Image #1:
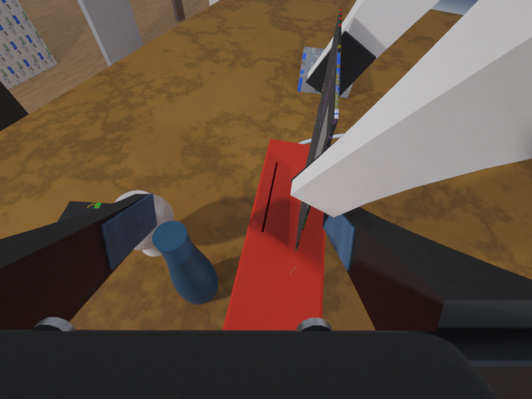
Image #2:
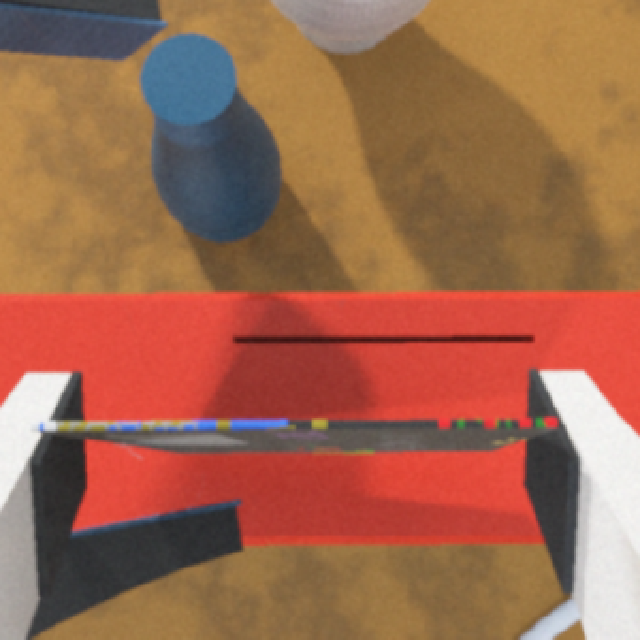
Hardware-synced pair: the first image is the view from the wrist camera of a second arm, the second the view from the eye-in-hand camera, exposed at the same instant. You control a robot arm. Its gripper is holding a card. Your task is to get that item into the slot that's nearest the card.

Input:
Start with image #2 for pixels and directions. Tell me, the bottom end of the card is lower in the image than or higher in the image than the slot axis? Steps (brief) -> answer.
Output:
Leading end at (333, 449), slot at (383, 339)
Gap along the axis ≈ 4.6 mm
Pushed straight in, it lands at (332, 449)
Its miss has a component of 110.2 px toward the bottom of the picture
Scale that way ≈ 5.76 px/mm
Offset = 110.2 / 5.76 = 19.1 mm
Answer: Lower

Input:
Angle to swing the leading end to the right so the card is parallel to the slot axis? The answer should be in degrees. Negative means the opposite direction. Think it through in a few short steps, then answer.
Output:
Leading end at (333, 449)
50 mm back along its center line: (314, 438)
If it were straight, that would be at (342, 453)
The difference has a component of 27.7 px to the left
At about 7.66 px/mm, that's 27.7 / 7.66 = 3.6 mm
Its tail end leans asin(3.6 / 50) = 4° that way, so its leading end points to the right
Answer: -4

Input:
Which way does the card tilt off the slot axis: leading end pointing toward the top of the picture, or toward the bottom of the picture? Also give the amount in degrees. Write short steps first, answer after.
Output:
Leading end at (333, 449)
50 mm back along its center line: (314, 438)
If it were straight, that would be at (342, 453)
The difference has a component of 14.5 px toward the top of the picture
At about 7.94 px/mm, that's 14.5 / 7.94 = 1.8 mm
Its tail end leans asin(1.8 / 50) = 2° that way, so its leading end points toward the bottom of the picture
Answer: Down, 2 deg
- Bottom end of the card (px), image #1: (301, 207)
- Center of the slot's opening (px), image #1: (270, 193)
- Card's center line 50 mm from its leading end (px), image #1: (316, 145)
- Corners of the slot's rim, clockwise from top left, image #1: (275, 162), (277, 163), (263, 230), (261, 230)
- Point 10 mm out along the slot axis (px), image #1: (271, 183)
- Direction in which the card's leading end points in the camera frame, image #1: [0.00, 0.52, 0.85]
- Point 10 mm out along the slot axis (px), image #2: (387, 334)
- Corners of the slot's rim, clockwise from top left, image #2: (238, 336), (528, 335), (528, 342), (238, 343)
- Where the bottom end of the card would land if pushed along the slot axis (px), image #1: (299, 211)
